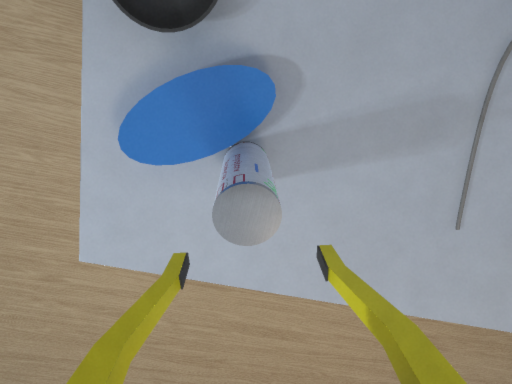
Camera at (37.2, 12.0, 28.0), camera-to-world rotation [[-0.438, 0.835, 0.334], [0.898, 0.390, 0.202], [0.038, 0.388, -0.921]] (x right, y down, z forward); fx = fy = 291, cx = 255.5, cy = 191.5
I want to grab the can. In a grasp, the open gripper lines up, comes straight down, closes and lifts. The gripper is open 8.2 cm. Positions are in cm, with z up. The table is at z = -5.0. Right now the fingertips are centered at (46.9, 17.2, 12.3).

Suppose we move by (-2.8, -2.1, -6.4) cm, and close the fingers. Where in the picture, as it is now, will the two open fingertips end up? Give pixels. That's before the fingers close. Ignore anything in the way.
(191, 174) and (293, 169)

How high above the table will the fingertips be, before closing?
10.9 cm

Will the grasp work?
No
